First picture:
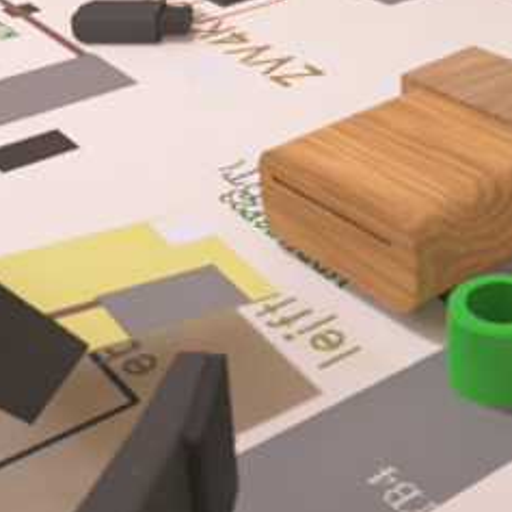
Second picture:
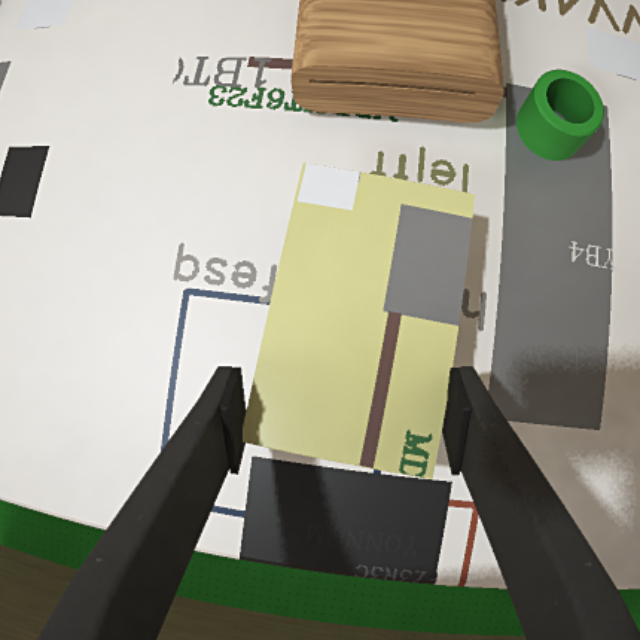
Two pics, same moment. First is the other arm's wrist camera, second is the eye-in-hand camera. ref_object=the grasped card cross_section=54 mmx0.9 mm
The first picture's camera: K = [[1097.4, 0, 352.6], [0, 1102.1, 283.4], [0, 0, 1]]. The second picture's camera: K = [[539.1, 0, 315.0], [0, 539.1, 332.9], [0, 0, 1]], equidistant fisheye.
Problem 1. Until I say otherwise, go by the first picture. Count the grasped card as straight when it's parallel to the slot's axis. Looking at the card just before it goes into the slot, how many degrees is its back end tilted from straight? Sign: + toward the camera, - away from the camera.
-3°
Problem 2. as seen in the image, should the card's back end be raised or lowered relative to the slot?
it should be lowered.
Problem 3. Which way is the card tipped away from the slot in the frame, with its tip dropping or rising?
dropping
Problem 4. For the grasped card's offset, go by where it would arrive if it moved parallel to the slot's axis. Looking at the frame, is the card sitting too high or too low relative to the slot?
Too high
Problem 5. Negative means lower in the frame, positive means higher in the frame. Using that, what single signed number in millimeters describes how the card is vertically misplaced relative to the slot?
+1 mm
